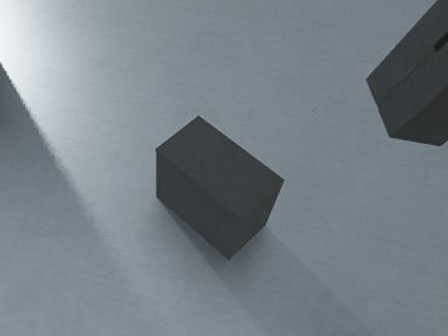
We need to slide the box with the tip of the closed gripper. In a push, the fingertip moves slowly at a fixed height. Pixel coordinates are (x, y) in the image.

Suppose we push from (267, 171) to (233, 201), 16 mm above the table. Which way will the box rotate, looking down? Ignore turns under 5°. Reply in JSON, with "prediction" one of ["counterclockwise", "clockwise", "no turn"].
{"prediction": "clockwise"}
